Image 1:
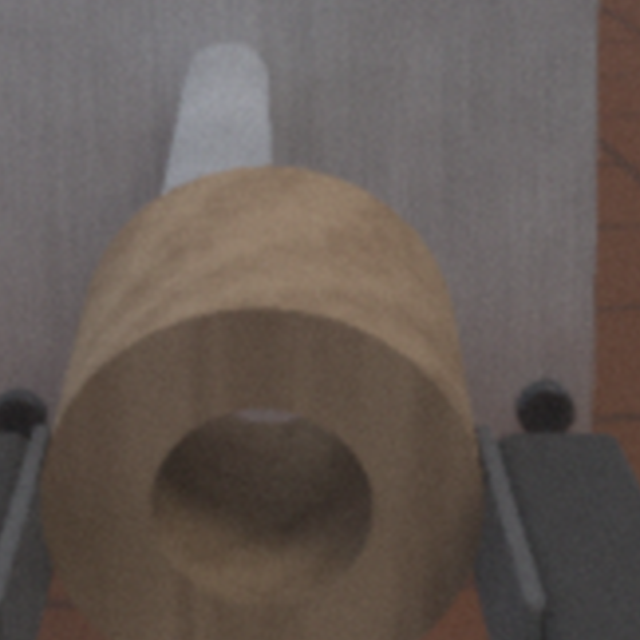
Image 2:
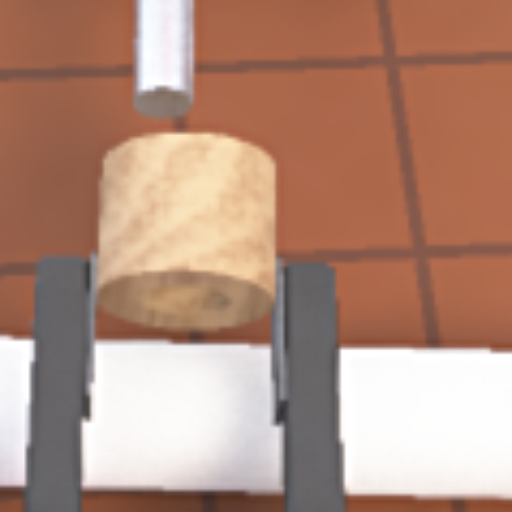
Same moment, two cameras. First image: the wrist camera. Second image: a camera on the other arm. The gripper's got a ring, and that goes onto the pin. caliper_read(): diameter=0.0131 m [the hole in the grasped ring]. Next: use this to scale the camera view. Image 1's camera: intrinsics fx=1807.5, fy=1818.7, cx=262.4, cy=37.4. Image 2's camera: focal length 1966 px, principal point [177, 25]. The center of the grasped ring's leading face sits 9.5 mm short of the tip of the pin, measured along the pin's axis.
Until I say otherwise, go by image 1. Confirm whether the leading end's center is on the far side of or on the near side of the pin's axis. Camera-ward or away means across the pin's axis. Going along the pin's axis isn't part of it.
far side
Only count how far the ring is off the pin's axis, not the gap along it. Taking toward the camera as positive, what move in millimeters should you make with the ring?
2.5 mm
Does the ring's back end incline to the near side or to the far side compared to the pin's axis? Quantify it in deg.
far side, 7.8°
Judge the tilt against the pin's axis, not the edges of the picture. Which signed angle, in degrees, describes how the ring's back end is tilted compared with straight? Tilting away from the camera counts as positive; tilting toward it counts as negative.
+7.8°
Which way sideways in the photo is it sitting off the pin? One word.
right
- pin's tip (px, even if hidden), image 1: [211, 258]
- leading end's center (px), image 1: [268, 338]
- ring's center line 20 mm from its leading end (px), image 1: [262, 500]
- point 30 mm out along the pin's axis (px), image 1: [196, 417]
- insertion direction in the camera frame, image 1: [0.00, -0.18, 0.98]
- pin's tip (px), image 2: [162, 102]
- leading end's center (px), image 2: [189, 167]
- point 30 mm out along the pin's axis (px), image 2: [160, 280]
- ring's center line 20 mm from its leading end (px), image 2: [185, 294]
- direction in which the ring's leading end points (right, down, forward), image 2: [0.03, -0.89, 0.46]
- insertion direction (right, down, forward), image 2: [0.01, -0.82, 0.57]
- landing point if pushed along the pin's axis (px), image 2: [189, 113]
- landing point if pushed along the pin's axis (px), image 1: [267, 293]
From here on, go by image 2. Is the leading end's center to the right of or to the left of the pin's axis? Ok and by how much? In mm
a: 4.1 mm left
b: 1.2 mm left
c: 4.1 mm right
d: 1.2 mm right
c
